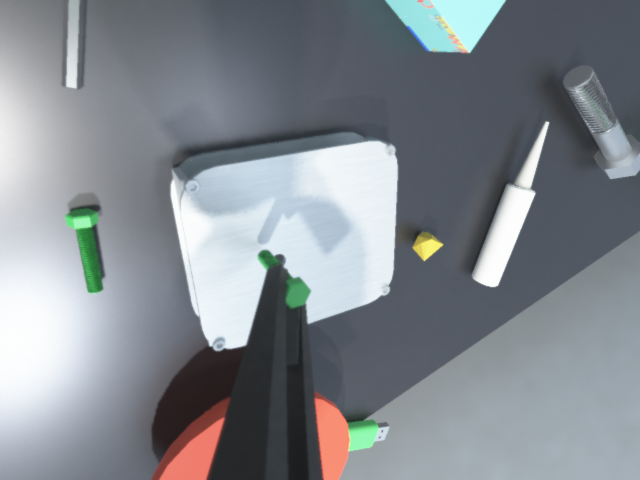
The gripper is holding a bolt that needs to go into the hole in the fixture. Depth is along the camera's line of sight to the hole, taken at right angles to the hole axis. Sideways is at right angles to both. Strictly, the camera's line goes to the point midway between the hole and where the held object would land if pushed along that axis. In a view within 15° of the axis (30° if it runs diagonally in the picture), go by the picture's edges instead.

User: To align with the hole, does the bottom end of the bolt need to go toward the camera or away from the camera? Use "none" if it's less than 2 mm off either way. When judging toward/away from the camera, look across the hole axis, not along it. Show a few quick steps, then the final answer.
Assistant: Tip at x=264, y=255, hole at x=278, y=261
Gap along the axis ≈ 6.6 mm
Pushed straight in, it lands at x=258, y=249
Its miss has a component of 22.3 px toward the camera
Scale that way ≈ 1.97 px/mm
Offset = 22.3 / 1.97 = 11.3 mm
Answer: away
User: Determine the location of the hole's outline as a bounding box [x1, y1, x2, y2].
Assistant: [270, 253, 286, 269]
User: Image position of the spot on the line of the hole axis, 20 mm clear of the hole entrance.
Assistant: x=297, y=282
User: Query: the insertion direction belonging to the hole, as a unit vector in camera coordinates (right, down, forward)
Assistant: [-0.45, -0.37, 0.82]
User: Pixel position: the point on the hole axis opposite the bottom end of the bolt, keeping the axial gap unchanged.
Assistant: x=284, y=268
